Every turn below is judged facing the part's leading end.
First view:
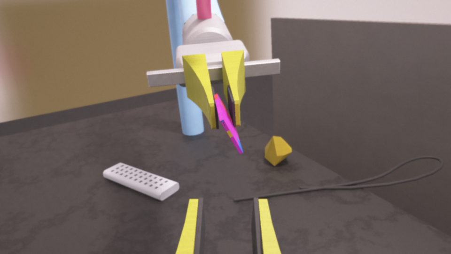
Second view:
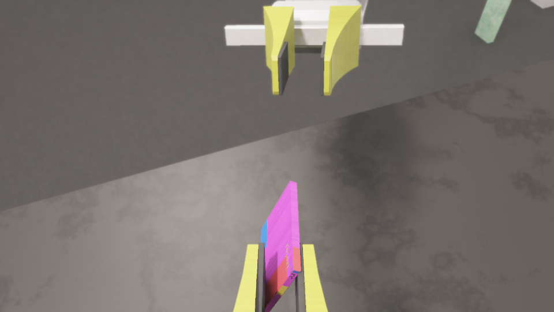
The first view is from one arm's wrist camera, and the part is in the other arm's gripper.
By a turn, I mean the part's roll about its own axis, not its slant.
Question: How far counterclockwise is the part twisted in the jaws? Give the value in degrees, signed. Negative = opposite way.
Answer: 23
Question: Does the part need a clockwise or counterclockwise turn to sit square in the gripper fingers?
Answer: clockwise
